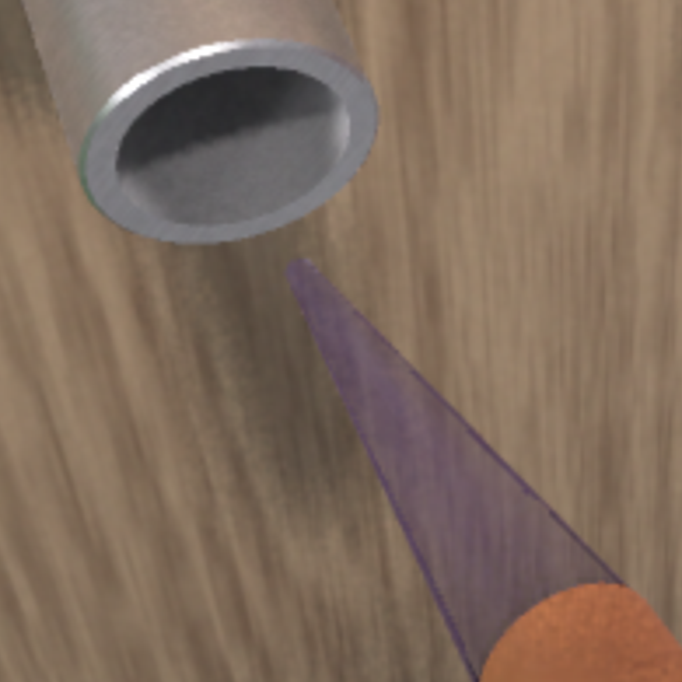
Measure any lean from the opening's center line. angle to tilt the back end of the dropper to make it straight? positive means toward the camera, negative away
-18°
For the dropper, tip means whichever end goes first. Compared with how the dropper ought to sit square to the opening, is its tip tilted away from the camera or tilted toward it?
Away from the camera
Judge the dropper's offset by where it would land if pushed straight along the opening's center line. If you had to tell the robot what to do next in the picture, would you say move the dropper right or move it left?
I'd say move it left.
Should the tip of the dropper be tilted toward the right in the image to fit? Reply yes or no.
yes
